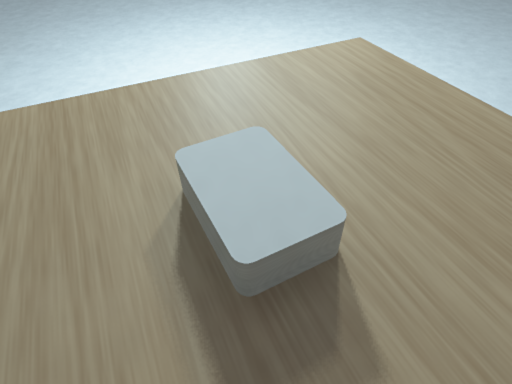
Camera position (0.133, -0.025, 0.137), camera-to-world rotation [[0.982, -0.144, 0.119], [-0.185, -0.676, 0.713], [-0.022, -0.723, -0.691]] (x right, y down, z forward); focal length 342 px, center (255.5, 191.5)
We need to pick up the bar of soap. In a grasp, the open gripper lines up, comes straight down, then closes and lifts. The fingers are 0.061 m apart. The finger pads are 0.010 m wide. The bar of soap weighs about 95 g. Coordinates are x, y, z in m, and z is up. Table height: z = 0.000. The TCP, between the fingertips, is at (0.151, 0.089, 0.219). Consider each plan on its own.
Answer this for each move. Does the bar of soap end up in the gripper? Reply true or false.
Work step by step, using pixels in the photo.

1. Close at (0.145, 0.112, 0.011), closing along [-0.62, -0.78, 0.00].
Open fingertips: (206, 222) and (262, 154)
Their height above the table: 0.011 m
Way in: a finger hits the bar of soap at (257, 134).
Answer: false

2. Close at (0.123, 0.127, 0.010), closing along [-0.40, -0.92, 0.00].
Open fingertips: (174, 212) and (211, 143)
Their height above the table: 0.010 m
Way in: clear.
The fingers overlap it by 0.015 m from their tips.
They meet a corner or a slope.
That's too steep for friction to hold.
Answer: false

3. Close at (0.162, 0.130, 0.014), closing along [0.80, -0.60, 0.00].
Open fingertips: (215, 144) and (309, 171)
Their height above the table: 0.014 m
Way in: clear.
The fingers overlap it by 0.011 m from their tips.
They meet a corner or a slope.
That's too steep for friction to hold.
Answer: false

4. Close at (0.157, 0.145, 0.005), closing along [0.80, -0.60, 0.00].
Open fingertips: (207, 143) and (294, 168)
Their height above the table: 0.005 m
Way in: clear.
The fingers overlap it by 0.020 m from their tips.
They meet a corner or a slope.
That's too steep for friction to hold.
Answer: false

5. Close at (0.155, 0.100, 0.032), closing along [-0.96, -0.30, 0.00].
Open fingertips: (198, 188) and (310, 148)
Their height above the table: 0.032 m
Way in: clear.
Between the pads: nothing. They close 0.007 m short of it.
Answer: false
